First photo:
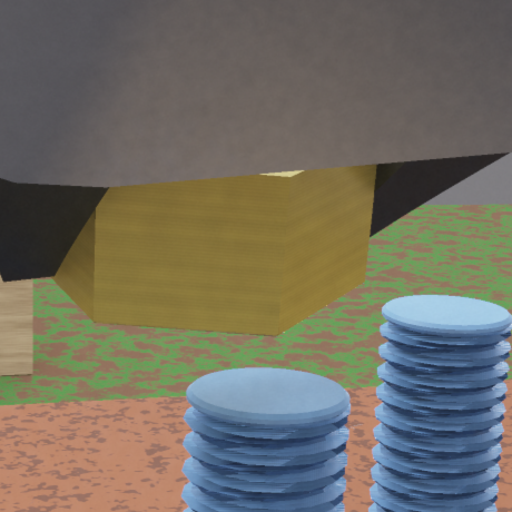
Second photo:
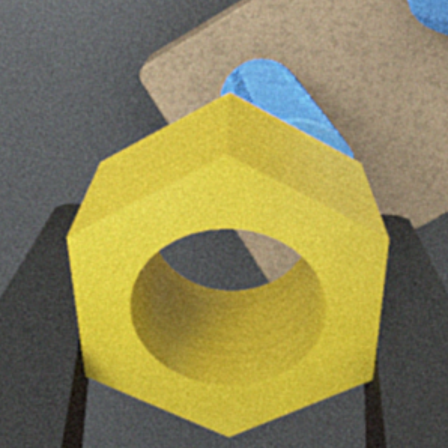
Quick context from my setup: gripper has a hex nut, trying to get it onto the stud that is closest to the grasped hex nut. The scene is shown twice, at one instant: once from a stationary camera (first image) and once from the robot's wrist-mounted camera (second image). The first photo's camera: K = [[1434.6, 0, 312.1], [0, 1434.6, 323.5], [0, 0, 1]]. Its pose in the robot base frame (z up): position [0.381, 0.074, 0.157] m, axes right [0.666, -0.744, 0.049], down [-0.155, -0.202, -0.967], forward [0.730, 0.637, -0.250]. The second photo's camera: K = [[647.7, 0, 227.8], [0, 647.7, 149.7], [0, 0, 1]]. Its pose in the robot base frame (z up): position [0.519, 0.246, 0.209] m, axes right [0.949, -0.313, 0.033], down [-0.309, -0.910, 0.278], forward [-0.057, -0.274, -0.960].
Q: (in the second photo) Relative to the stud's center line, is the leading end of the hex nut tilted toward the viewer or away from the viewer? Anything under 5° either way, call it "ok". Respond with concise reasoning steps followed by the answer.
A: If it were straight, the hex nut would be seen about 23° from end-on
It's seen about 32° from end-on
Its tail end leans 32 - 23 = 9° away from the viewer, so its leading end points toward the viewer
Answer: Toward
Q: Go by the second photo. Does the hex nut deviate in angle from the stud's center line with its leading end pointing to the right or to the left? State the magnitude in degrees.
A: 5° right
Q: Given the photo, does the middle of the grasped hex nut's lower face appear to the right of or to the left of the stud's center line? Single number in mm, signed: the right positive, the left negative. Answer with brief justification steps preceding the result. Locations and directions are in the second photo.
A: Leading end at [230, 226], stud at [293, 179]
Gap along the axis ≈ 18.2 mm
Pushed straight on, it lands at [227, 187]
Its miss has a component of 66.5 px to the left
Scale that way ≈ 5.49 px/mm
Offset = 66.5 / 5.49 = 12.1 mm
Answer: -12.1
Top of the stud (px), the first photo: [268, 389]
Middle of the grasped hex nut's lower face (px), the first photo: [197, 271]
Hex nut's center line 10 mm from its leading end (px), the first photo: [201, 199]
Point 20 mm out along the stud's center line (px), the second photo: [310, 222]
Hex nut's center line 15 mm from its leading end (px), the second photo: [228, 285]
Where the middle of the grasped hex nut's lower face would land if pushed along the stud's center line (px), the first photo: [193, 401]
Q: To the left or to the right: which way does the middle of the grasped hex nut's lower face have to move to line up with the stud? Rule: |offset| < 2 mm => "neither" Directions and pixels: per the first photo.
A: Right
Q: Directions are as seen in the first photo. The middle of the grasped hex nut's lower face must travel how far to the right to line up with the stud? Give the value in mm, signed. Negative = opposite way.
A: 10.2
